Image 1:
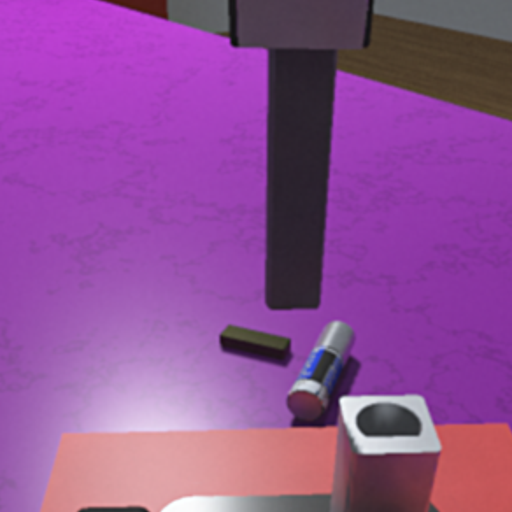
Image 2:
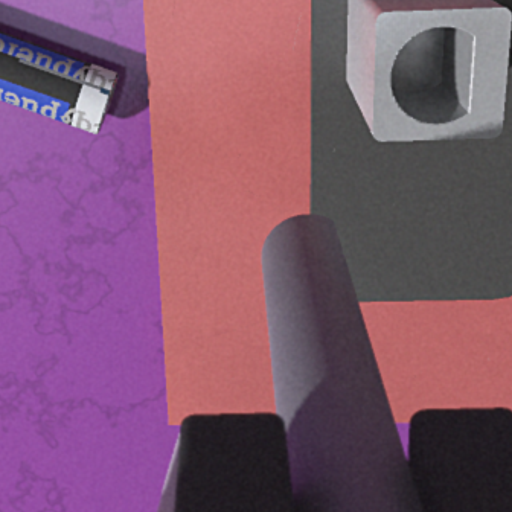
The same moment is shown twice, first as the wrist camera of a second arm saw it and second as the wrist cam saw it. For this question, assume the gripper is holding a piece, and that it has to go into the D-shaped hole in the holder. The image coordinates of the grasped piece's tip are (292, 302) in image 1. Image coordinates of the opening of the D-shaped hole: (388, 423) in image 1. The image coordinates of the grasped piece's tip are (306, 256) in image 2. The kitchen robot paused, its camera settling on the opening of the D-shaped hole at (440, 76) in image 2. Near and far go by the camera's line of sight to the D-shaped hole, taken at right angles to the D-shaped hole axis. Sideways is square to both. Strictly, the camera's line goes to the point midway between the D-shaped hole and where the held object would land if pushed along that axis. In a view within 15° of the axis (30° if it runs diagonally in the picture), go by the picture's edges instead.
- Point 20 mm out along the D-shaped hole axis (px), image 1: (398, 357)
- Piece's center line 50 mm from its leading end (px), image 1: (300, 103)
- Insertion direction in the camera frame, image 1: [-0.01, 0.80, 0.59]
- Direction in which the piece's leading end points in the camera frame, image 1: [-0.01, 0.79, 0.61]
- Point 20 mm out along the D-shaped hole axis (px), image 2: (466, 105)
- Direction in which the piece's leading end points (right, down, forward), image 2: [0.04, -0.38, 0.92]
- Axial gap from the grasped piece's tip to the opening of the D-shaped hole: 22 mm
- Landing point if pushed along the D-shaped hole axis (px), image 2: (298, 209)
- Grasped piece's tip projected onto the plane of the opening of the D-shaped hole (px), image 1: (290, 370)
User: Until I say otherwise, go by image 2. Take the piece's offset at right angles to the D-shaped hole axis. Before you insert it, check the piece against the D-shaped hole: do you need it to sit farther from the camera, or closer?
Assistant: Closer
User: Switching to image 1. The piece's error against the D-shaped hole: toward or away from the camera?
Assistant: Away
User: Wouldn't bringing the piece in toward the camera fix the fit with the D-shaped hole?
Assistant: Yes
